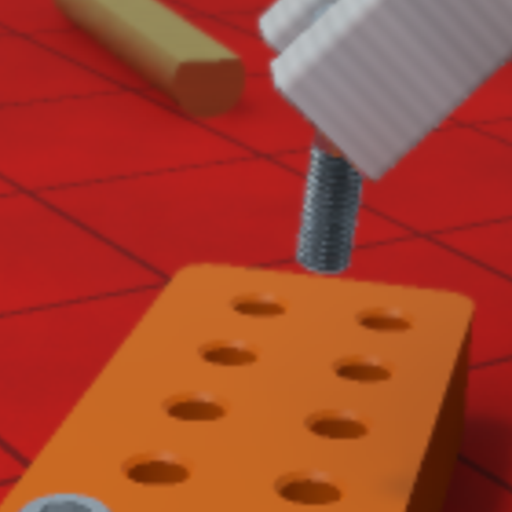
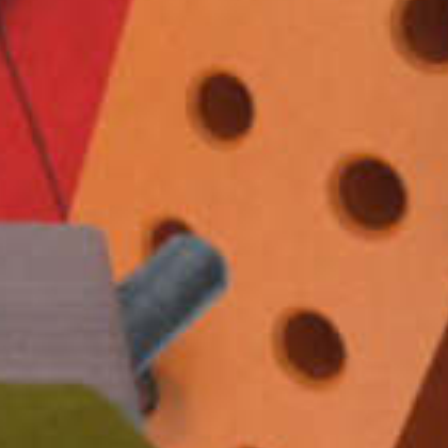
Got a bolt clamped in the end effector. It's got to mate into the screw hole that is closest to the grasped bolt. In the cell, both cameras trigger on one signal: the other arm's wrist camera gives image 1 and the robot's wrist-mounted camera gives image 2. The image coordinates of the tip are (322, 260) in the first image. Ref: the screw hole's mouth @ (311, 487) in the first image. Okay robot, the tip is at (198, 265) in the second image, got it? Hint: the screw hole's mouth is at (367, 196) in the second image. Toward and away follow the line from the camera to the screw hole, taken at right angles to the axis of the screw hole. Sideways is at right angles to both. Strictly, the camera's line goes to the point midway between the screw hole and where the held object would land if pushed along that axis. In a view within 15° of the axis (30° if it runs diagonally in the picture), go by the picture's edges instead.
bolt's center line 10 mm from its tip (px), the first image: (334, 182)
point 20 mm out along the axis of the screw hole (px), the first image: (320, 322)
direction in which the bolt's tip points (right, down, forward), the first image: [-0.17, 0.84, 0.52]
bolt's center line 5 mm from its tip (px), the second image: (162, 297)
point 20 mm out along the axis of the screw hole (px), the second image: (247, 251)
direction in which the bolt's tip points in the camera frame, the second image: [0.62, -0.34, 0.71]
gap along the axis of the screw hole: 27 mm
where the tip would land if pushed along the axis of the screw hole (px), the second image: (367, 188)
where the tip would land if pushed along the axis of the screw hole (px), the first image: (310, 484)
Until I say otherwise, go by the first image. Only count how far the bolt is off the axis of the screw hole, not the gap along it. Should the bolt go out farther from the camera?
No
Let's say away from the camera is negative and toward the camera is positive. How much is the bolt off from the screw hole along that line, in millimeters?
-1 mm
